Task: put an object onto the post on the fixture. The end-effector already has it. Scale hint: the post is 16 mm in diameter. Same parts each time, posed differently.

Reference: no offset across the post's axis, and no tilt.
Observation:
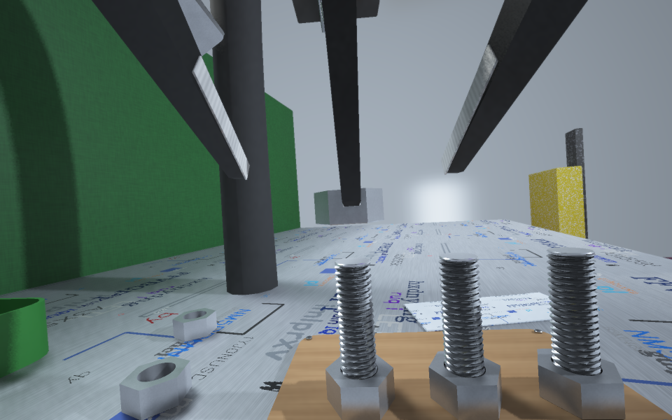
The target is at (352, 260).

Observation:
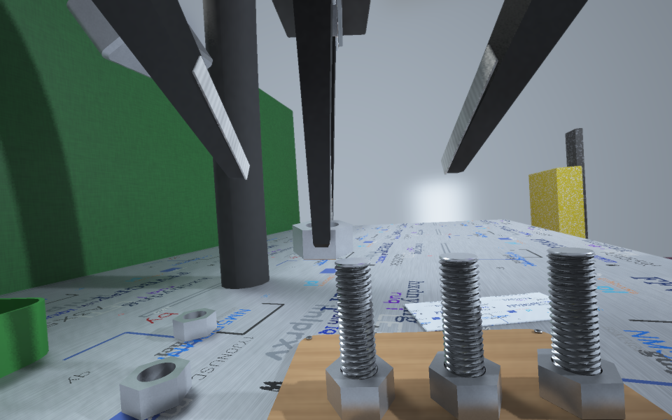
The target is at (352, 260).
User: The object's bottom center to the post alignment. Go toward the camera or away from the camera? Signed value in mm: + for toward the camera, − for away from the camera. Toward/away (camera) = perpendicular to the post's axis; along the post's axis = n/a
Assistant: 17

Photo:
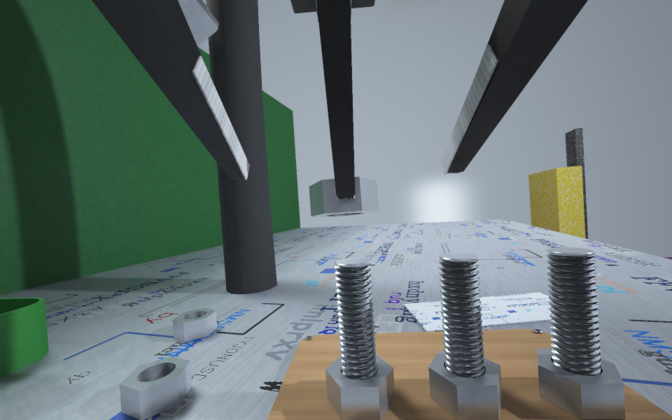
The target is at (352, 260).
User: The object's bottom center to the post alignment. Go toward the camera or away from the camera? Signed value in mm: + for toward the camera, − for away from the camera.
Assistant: 0

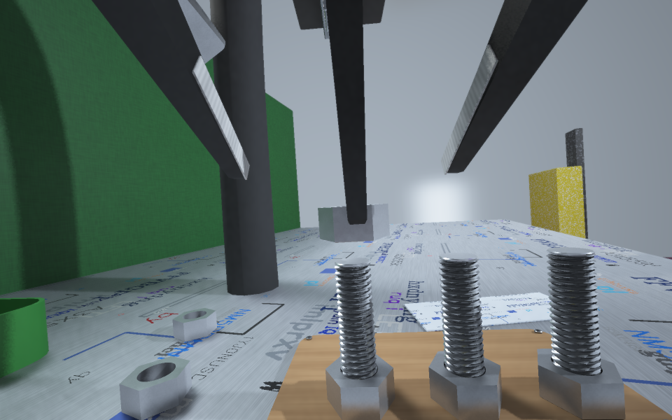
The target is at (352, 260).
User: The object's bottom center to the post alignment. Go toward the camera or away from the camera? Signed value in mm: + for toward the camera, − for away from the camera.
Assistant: -3

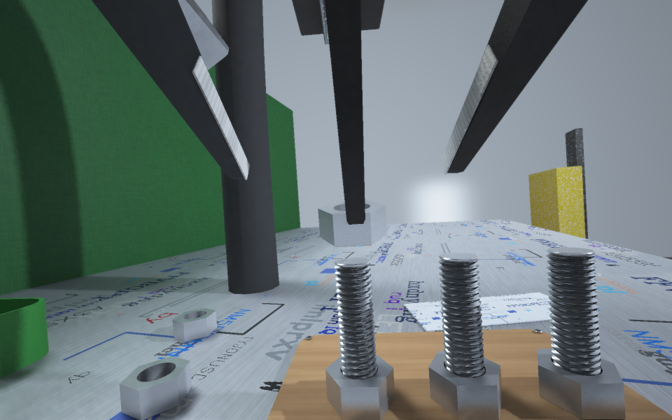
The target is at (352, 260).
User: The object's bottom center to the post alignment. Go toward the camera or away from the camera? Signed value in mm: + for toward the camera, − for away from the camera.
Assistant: 4

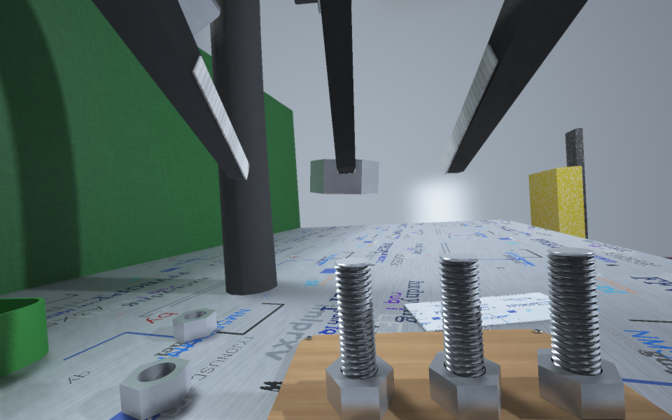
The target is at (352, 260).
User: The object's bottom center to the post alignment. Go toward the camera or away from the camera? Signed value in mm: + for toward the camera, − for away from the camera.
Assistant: 1

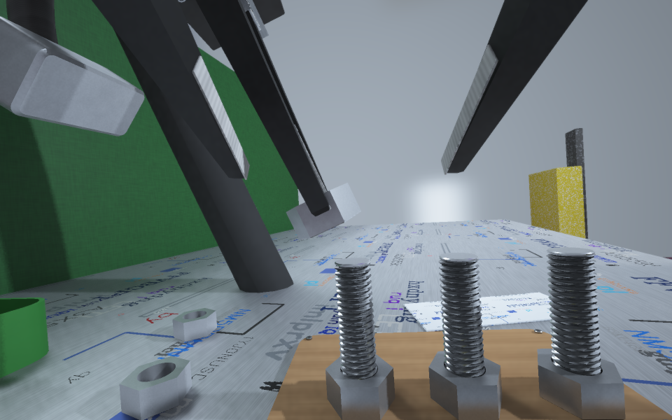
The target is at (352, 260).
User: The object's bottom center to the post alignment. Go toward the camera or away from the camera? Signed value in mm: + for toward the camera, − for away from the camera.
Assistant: 0

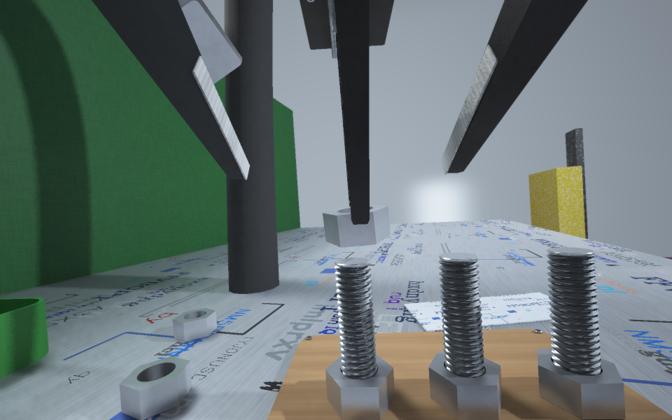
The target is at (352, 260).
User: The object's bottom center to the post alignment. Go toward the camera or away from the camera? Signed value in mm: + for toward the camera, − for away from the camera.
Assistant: 7
